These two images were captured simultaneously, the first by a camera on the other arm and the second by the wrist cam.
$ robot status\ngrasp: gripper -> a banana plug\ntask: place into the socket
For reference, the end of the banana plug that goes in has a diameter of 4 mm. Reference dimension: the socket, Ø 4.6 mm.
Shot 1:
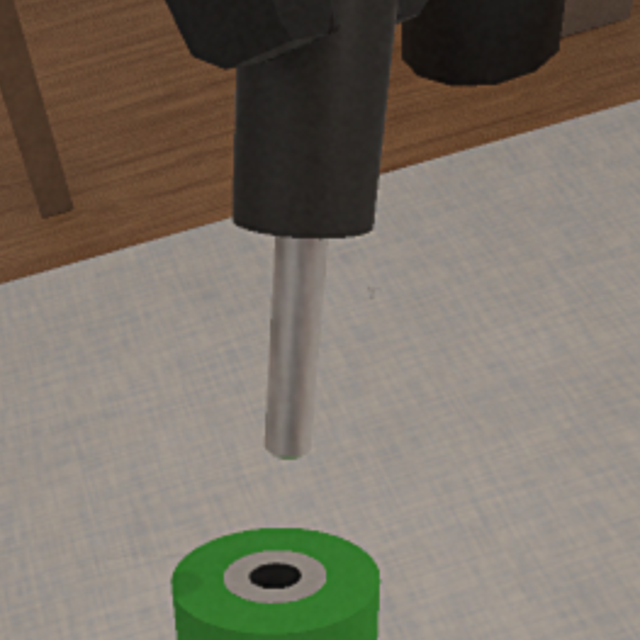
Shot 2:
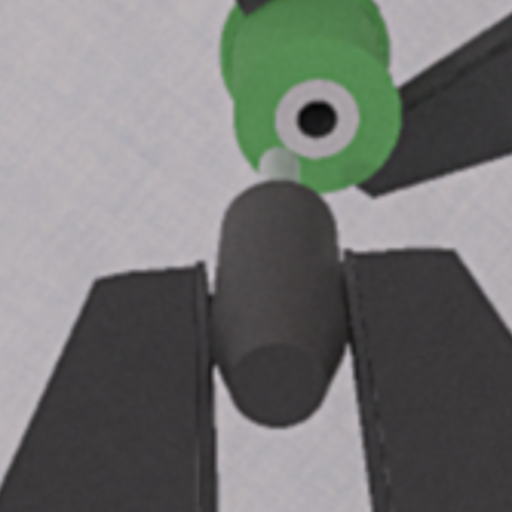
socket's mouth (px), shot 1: x=275, y=576
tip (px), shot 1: x=287, y=453
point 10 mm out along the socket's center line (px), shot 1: x=271, y=468
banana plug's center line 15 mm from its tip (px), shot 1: x=299, y=266
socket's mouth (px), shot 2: x=316, y=119
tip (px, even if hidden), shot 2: x=279, y=164
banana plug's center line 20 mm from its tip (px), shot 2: x=278, y=243
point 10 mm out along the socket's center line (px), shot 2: x=323, y=156
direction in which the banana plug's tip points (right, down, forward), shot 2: [0.03, -0.41, 0.91]
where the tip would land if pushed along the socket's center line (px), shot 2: x=275, y=128
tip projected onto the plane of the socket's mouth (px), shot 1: x=289, y=551
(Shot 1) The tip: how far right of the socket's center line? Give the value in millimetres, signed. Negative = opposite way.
1.3
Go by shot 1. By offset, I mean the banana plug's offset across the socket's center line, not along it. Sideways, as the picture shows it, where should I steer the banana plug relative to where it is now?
Further left
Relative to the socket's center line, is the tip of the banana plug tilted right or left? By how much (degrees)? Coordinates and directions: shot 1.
5 degrees left
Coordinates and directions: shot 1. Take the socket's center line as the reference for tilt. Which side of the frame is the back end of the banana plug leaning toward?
Right
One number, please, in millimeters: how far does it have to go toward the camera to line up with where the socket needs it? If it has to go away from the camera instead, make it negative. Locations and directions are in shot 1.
+4.4 mm
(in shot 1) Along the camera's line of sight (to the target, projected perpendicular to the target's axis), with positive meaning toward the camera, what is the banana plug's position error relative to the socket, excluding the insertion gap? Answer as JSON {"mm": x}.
{"mm": -4.4}
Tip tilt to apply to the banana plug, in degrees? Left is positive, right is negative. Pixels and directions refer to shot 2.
+2°
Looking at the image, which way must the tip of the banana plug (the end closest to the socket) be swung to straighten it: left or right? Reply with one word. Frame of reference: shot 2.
left
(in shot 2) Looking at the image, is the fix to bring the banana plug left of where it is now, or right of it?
The fix is to bring it right.
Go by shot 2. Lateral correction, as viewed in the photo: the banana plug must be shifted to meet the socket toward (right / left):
Right
